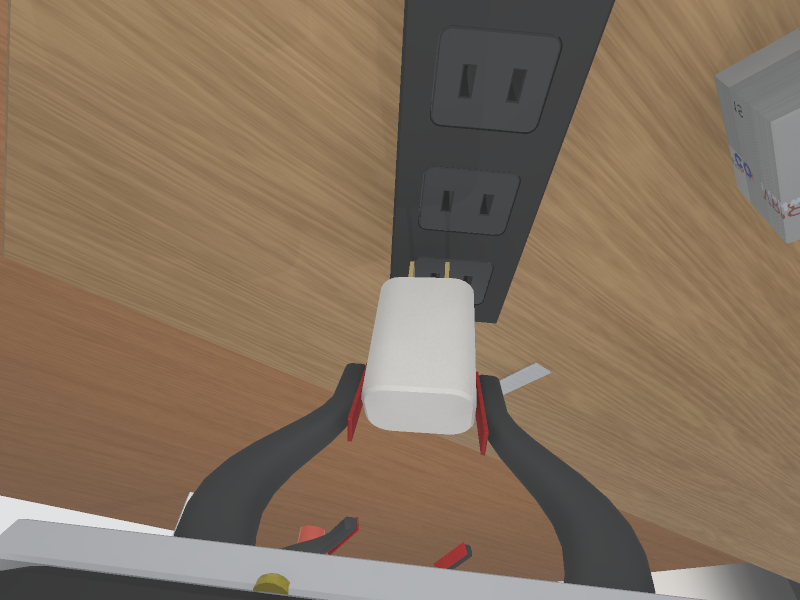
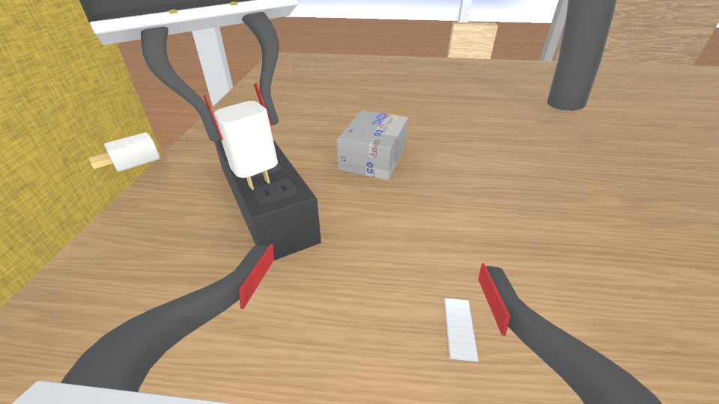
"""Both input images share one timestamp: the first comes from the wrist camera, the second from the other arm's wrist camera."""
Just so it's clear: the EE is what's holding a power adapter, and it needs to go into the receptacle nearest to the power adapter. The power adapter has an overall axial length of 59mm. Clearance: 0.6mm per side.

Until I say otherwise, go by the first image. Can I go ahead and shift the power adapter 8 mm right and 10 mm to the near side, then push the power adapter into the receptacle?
No. That move goes the wrong way. Tilt the power adapter's back end 2.2 degrees right, pivoting on its leading end. Twist it 7.1 degrees clockwise, as seen from its back end. Move the power adapter 8 mm right and 10 mm to the far side. Then guide it straight in.
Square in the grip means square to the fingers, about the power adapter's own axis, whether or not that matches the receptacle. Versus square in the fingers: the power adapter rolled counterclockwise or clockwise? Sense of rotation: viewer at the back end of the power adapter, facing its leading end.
counterclockwise
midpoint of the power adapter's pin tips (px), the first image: [429, 267]
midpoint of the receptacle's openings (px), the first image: [450, 282]
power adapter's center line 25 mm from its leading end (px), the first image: [425, 319]
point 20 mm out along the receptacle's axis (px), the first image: [451, 321]
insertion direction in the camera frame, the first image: [0.06, -0.74, 0.67]
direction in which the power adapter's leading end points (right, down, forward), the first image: [0.10, -0.74, 0.67]
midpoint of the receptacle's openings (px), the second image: [275, 190]
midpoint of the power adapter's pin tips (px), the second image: [259, 184]
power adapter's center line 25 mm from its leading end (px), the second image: [251, 156]
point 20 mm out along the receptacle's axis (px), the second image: [271, 167]
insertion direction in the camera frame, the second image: [0.00, 0.78, 0.62]
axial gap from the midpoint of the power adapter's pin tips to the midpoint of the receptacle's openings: 2 mm
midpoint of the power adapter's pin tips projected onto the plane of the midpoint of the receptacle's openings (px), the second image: [260, 187]
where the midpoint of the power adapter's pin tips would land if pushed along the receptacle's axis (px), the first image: [430, 263]
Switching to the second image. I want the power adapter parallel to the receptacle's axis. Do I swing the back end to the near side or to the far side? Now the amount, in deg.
0.4 degrees to the far side
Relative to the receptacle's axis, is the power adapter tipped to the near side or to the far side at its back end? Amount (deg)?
0.4 degrees to the near side
